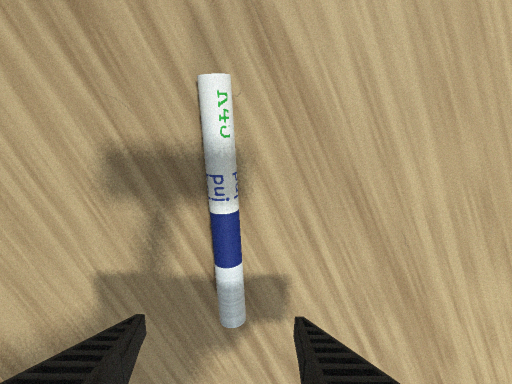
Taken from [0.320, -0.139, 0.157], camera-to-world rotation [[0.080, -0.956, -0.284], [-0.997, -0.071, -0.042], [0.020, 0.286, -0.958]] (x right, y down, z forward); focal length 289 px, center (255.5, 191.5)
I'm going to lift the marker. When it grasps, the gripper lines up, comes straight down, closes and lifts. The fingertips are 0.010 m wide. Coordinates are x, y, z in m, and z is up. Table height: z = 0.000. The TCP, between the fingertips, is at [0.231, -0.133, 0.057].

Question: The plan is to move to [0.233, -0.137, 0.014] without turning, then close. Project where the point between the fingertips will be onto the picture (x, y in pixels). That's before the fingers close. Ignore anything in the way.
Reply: [234, 268]

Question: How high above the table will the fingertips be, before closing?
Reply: 0.014 m

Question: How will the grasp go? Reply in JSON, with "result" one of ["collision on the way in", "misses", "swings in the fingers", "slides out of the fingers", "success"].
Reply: {"result": "slides out of the fingers"}
